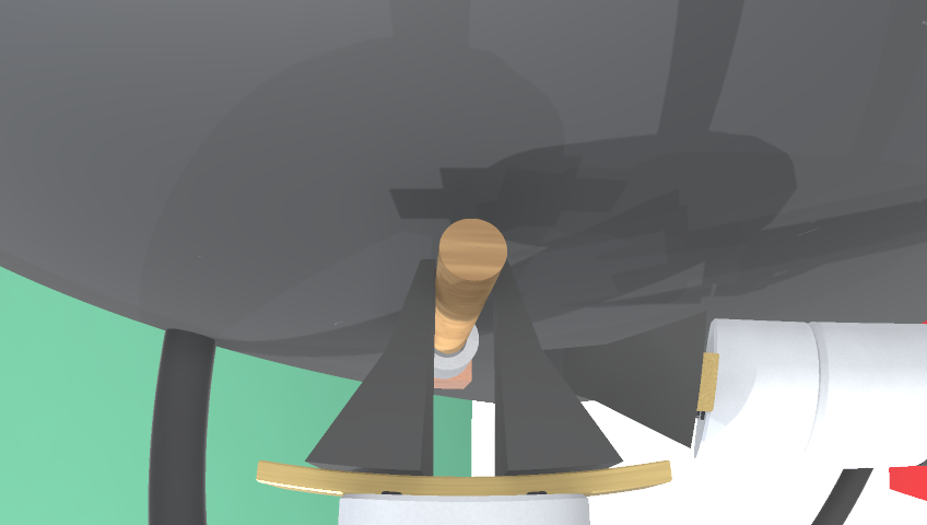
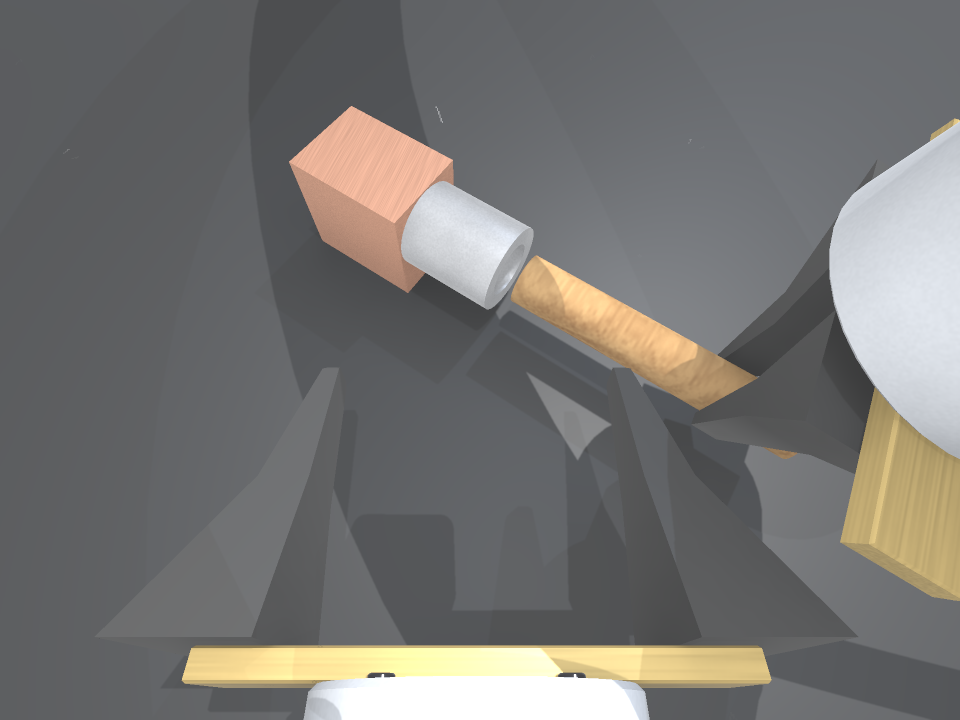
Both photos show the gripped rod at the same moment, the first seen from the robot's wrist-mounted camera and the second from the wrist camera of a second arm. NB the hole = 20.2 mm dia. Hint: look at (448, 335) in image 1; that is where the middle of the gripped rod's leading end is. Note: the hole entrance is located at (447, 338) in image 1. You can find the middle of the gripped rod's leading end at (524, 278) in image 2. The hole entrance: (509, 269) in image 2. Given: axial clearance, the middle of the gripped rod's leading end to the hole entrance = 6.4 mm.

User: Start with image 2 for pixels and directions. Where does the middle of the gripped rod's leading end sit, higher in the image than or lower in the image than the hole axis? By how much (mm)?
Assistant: 0.0 mm

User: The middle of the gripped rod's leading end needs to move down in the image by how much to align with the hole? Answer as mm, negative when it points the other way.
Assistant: 0.0

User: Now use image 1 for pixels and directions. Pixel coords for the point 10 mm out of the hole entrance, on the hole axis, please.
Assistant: (448, 333)

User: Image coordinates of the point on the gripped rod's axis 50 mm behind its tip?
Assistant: (456, 306)

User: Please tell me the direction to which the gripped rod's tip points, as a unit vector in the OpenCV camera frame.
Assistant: [-0.10, 0.40, 0.91]

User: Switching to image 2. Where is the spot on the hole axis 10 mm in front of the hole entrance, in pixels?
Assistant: (533, 283)

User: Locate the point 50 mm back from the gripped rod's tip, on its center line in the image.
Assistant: (650, 350)

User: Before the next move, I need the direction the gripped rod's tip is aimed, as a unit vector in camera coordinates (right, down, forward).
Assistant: [-0.83, -0.52, 0.20]

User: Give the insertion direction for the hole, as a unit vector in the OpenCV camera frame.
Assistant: [-0.83, -0.52, 0.20]

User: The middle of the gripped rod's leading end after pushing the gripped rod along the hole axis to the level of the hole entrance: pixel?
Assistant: (509, 270)

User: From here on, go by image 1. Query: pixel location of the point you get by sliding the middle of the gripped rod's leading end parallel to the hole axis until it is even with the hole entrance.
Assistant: (447, 338)
